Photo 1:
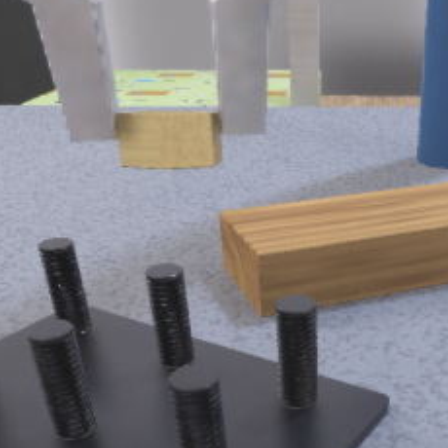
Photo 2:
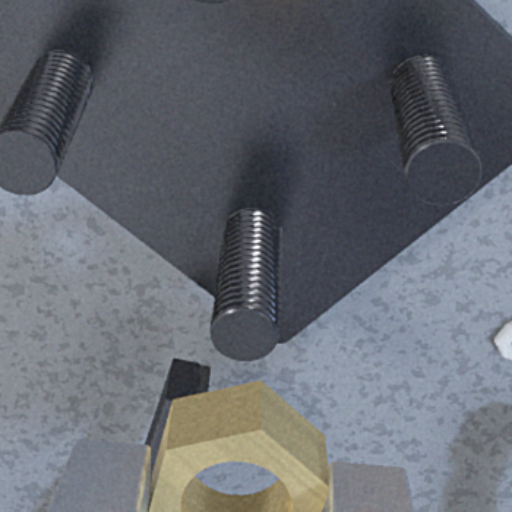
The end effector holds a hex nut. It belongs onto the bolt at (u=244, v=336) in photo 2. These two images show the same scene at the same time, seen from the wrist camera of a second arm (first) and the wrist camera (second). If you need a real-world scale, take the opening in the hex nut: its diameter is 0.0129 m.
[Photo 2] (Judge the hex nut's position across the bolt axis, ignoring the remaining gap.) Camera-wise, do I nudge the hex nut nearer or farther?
farther
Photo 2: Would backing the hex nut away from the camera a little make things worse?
No
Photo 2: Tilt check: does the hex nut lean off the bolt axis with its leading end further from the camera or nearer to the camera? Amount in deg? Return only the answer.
further, 9°
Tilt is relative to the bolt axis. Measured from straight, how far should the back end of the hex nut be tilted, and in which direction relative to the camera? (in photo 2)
9°, away from the camera
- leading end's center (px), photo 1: (173, 164)
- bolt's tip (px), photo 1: (194, 376)
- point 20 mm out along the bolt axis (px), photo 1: (183, 295)
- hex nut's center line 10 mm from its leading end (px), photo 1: (169, 113)
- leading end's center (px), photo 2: (238, 452)
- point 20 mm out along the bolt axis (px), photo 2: (236, 420)
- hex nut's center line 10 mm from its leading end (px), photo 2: (236, 506)
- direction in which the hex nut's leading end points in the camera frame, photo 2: [0.03, -0.36, 0.93]
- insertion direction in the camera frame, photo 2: [0.07, -0.49, 0.87]
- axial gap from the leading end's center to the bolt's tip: 42.8 mm
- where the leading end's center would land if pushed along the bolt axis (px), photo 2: (253, 255)
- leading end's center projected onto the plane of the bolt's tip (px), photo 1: (195, 341)
